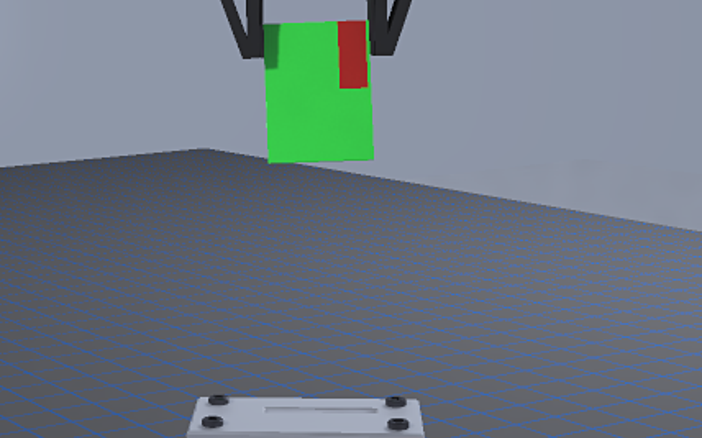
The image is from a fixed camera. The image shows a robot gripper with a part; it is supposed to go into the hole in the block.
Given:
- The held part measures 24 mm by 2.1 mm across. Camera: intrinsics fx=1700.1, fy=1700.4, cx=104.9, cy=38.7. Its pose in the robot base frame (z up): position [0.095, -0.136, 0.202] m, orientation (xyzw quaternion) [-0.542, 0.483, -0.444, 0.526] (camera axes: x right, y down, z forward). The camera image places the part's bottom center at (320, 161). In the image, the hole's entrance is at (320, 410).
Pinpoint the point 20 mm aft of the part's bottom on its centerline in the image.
(317, 74)

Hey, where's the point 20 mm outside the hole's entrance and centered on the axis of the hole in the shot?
(318, 325)

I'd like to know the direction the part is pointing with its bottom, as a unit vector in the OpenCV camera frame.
[0.04, 1.00, 0.00]

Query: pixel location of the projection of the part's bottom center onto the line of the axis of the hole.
(315, 160)

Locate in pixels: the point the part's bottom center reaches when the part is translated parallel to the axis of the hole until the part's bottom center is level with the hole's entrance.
(326, 412)

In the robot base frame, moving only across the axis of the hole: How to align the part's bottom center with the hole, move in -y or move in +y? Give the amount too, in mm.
1 mm +y

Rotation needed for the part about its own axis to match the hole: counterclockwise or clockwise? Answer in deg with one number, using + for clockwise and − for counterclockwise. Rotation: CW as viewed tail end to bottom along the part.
4

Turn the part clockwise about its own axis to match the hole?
Yes

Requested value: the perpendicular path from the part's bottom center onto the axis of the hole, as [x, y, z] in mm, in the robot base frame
[1.9, 1.3, 0.0]

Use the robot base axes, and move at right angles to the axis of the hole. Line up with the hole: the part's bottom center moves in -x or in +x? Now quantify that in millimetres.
2 mm +x

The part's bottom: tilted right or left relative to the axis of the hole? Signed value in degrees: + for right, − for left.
1

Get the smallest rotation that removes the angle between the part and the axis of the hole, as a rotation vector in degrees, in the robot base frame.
[1, -3, 0]

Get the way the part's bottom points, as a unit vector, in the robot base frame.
[-0.05, -0.02, -1.00]

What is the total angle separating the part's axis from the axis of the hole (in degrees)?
3
